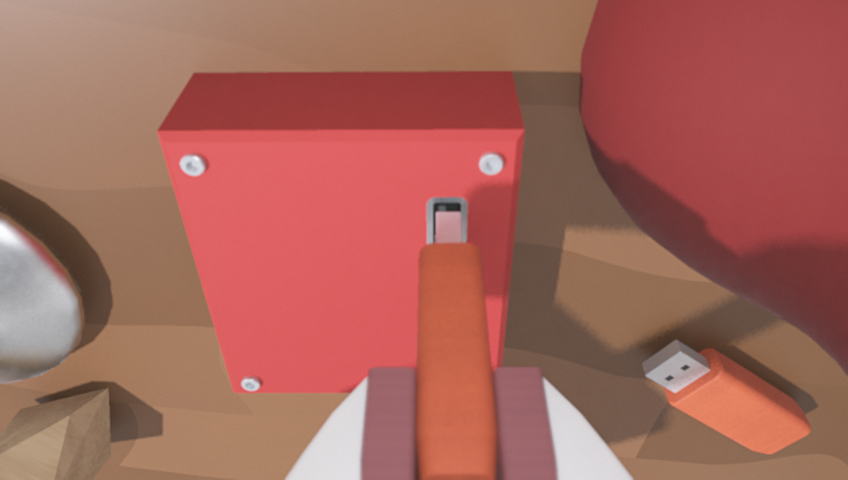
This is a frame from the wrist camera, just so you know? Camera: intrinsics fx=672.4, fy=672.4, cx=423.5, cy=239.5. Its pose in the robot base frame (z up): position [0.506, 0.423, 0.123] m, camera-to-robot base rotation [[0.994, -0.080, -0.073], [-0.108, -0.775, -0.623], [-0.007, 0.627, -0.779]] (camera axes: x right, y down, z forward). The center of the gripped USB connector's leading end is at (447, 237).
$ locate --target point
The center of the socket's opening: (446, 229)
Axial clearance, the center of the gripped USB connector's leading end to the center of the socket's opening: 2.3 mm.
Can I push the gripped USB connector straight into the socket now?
Yes. It's lined up and straight, so guide it straight in.
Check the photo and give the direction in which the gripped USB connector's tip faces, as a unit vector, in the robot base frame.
[0.00, 0.00, -1.00]
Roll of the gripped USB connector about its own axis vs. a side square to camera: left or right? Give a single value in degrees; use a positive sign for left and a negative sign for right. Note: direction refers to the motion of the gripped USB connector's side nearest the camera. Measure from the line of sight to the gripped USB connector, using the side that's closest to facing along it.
-2
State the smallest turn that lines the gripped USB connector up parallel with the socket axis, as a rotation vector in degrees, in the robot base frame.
[0, 0, 0]
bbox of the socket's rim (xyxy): [433, 202, 461, 255]
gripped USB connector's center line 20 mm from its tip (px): (450, 315)
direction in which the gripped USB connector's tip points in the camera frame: [0.01, -0.63, 0.78]
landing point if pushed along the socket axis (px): (447, 229)
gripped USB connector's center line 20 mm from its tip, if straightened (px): (450, 314)
